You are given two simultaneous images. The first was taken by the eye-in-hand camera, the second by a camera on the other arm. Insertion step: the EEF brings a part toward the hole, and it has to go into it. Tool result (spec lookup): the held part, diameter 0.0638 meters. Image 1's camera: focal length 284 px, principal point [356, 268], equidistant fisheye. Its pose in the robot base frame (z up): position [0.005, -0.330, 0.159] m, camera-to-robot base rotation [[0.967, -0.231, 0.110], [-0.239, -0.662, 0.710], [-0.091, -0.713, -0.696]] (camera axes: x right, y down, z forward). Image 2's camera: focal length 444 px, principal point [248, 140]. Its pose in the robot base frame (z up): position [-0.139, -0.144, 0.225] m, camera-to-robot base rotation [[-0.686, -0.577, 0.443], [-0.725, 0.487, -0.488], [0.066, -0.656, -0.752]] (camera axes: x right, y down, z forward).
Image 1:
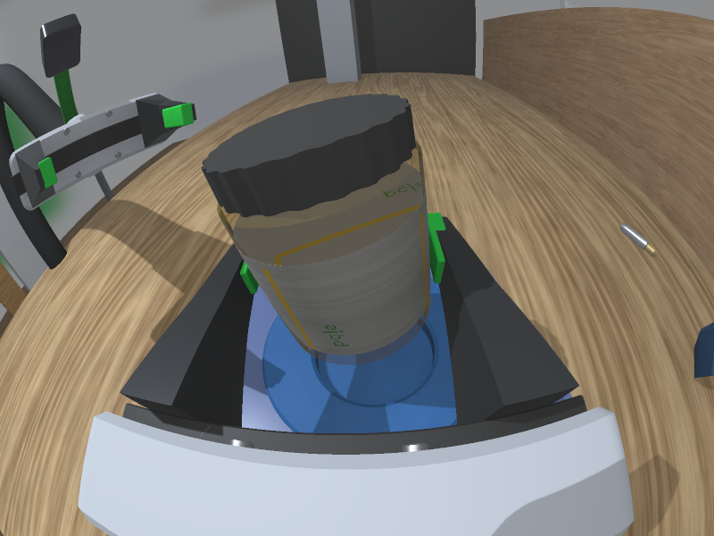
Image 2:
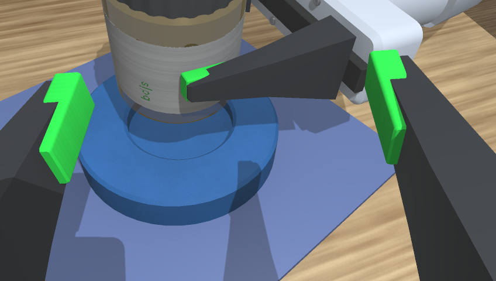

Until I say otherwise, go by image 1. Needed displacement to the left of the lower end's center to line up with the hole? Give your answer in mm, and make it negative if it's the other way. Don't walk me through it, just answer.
-5.4

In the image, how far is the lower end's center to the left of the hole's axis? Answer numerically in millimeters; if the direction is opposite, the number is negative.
5.4

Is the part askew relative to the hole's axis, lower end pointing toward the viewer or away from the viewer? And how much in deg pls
Toward, 1.1°

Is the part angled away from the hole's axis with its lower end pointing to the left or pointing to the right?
Right

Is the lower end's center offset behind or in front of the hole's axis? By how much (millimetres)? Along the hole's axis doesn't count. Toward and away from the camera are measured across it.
Behind, 2.9 mm
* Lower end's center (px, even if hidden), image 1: [358, 302]
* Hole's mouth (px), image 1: [374, 345]
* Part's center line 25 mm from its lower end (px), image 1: [344, 260]
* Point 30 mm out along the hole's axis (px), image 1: [371, 312]
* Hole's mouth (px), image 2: [180, 116]
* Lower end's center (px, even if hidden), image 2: [177, 79]
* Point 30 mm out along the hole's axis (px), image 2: [178, 79]
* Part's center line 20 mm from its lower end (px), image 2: [176, 52]
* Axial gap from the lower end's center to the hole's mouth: 35.2 mm
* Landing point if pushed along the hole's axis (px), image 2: [180, 123]
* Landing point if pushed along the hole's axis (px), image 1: [363, 342]

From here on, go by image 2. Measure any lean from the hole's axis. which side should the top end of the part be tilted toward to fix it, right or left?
left

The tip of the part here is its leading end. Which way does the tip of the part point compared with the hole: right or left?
Left

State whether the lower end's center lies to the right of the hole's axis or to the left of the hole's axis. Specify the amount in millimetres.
Left, 0.3 mm

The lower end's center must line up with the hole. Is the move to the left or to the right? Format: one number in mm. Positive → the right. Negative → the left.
0.3
